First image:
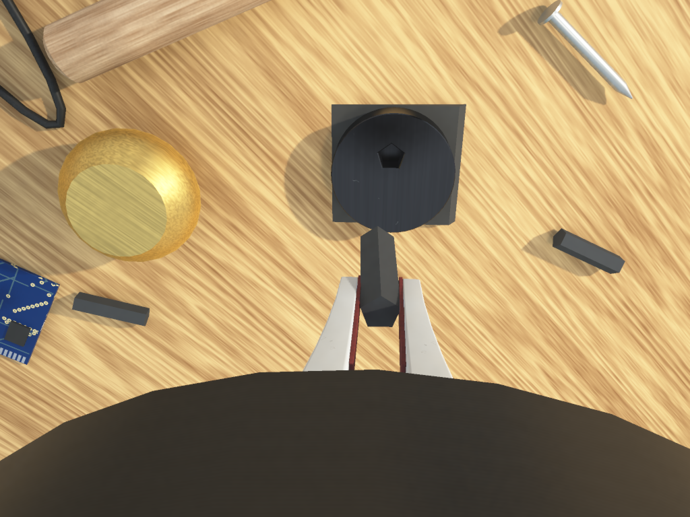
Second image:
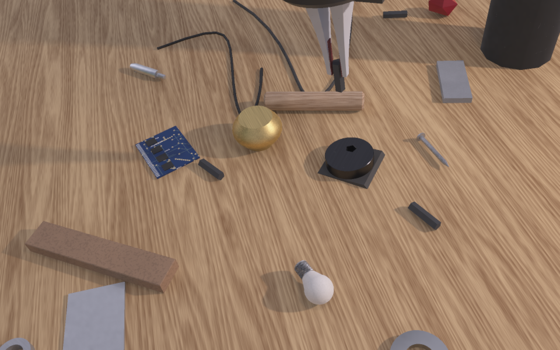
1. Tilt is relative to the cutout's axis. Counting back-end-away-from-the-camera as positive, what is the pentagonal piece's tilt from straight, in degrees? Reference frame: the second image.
-6 degrees

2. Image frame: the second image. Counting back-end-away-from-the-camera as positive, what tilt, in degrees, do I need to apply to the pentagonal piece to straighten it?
6 degrees

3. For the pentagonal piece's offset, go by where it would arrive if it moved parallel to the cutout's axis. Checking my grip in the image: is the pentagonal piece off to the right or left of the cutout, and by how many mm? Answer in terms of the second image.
Left, 4.1 mm

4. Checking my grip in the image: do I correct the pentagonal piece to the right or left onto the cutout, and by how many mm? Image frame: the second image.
Right, 4.1 mm
